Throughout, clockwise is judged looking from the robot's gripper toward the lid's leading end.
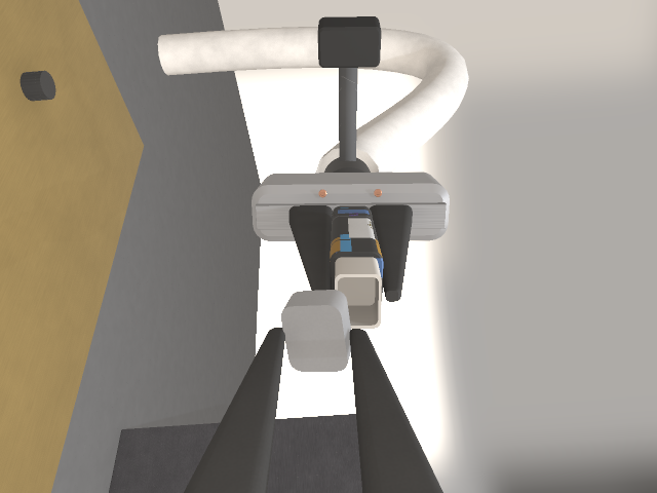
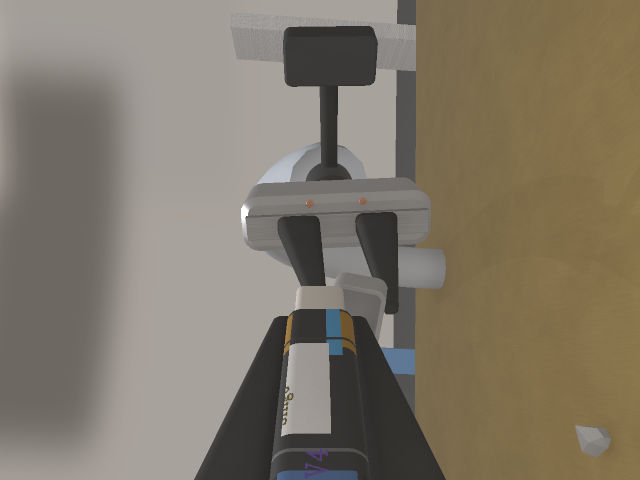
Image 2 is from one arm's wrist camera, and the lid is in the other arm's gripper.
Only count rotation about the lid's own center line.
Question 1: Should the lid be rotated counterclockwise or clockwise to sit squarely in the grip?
Clockwise
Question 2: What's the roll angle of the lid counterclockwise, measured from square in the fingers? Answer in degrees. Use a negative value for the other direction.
9
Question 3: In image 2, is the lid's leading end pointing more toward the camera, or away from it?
Toward
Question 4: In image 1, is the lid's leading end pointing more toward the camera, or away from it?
Away
